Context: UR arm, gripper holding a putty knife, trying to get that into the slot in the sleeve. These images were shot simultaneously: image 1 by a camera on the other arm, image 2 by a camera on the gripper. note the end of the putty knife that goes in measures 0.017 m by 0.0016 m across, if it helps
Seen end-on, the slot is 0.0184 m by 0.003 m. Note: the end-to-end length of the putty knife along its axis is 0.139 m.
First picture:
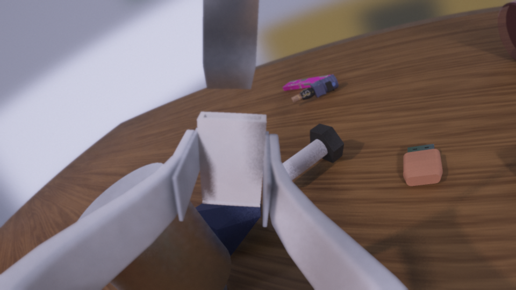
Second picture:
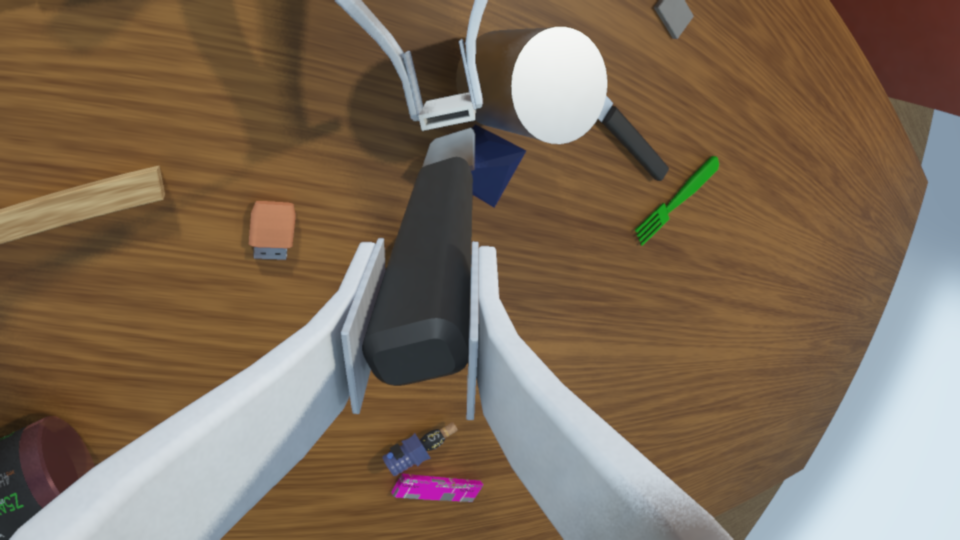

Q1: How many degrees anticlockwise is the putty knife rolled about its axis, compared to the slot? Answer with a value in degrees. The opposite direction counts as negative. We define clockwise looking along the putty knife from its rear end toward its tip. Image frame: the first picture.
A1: 6

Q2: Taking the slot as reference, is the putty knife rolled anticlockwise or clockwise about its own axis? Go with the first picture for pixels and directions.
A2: anticlockwise

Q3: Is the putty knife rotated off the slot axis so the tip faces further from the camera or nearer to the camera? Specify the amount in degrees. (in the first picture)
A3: 0 degrees

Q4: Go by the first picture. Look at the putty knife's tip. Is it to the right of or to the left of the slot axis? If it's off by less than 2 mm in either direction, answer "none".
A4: none

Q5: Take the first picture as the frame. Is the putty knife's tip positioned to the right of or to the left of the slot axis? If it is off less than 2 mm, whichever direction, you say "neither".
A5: neither

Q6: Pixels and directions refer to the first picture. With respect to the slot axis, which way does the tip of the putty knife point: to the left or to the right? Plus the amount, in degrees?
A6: 0 degrees

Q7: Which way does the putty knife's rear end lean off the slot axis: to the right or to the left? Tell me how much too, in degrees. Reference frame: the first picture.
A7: 0 degrees

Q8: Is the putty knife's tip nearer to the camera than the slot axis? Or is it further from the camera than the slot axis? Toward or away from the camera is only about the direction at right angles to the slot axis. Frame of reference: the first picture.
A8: further

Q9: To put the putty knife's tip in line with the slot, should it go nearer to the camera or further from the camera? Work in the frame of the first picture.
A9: nearer

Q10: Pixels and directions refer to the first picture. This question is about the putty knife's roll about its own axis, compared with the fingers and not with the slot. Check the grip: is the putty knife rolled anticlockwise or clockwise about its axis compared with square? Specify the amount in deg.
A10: anticlockwise, 20 degrees
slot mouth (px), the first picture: [232, 116]
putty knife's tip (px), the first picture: [228, 88]
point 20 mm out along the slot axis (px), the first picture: [233, 55]
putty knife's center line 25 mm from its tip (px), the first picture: [230, 12]
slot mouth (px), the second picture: [446, 117]
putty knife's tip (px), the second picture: [453, 134]
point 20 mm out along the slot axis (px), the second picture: [443, 128]
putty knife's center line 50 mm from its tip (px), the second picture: [446, 172]
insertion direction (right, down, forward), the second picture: [0.01, -0.49, 0.87]
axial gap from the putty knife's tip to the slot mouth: 7.7 mm
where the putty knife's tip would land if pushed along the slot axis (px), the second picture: [454, 130]
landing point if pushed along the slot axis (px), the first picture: [228, 110]
